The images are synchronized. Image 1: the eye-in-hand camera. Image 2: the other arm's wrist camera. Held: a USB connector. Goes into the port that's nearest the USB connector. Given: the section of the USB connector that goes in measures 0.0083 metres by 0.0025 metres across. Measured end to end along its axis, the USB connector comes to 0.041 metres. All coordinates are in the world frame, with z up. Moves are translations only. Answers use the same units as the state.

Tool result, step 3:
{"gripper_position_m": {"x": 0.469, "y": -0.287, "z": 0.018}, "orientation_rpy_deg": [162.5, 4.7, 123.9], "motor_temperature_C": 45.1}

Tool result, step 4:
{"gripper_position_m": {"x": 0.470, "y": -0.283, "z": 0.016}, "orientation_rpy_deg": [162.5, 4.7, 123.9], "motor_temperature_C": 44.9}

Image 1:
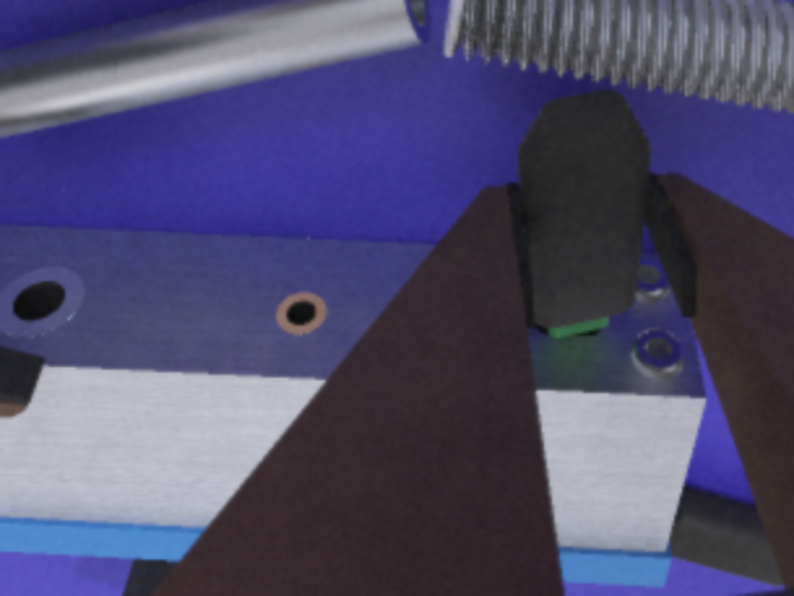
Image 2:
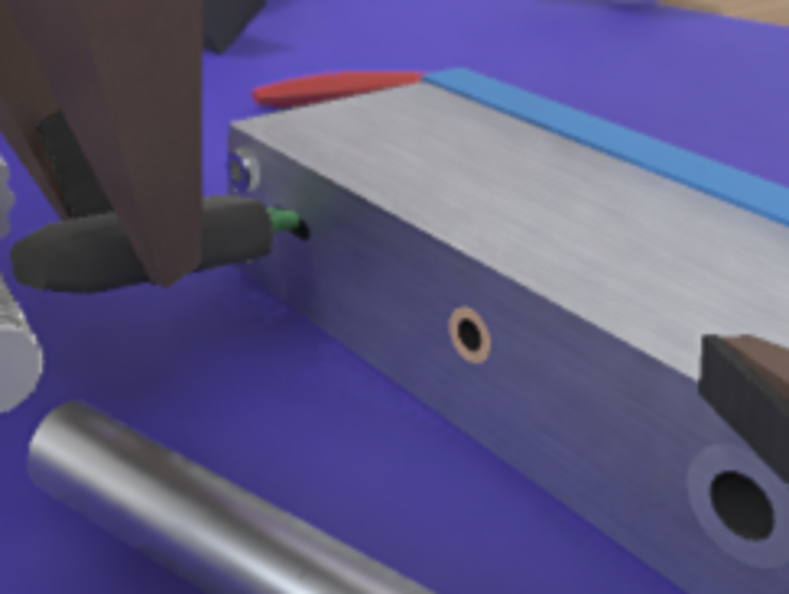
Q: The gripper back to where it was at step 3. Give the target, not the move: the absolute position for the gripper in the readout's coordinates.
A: {"x": 0.469, "y": -0.287, "z": 0.018}
